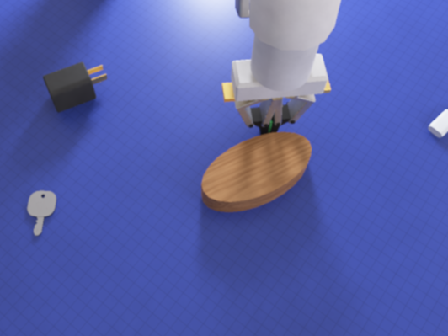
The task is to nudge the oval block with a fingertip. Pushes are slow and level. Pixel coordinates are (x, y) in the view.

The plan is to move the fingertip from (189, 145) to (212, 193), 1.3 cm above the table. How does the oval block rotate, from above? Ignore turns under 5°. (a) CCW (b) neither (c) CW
a
